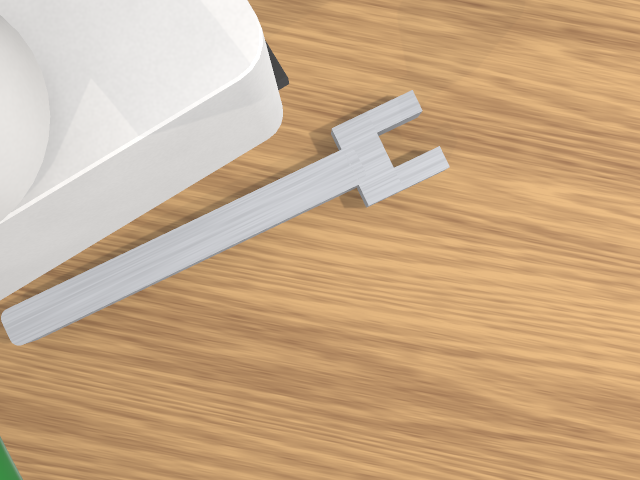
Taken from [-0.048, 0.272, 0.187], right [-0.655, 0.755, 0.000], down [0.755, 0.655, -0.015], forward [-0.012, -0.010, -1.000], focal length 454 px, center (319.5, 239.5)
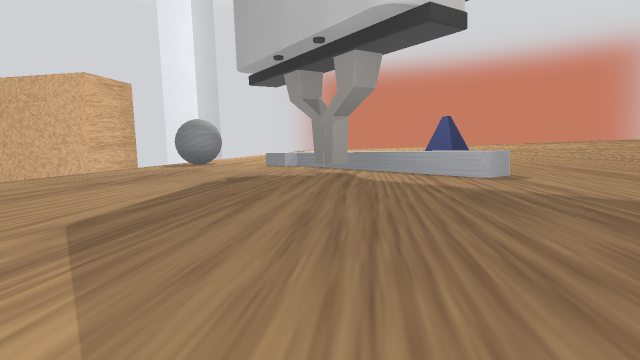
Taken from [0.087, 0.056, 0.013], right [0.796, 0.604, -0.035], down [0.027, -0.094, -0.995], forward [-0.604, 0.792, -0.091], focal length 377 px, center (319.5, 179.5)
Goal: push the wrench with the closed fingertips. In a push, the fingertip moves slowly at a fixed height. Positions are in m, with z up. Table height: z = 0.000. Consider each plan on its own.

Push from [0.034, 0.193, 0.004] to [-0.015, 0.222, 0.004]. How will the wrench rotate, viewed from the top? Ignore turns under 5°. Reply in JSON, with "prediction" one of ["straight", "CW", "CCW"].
{"prediction": "straight"}

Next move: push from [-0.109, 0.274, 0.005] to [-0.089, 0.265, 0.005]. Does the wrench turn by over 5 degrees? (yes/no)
no

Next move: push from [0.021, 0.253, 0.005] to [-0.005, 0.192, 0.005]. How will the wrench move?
It slides, and turns clockwise by about 25° (seen from above).

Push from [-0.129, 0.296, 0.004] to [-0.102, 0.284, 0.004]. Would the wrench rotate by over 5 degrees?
No.

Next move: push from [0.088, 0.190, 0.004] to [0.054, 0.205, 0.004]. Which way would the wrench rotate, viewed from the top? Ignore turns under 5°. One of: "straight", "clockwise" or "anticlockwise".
straight

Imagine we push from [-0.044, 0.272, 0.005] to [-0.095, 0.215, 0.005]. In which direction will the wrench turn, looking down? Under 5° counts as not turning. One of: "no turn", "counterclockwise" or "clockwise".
counterclockwise

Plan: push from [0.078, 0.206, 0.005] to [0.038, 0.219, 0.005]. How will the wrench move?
It slides along with almost no turn.
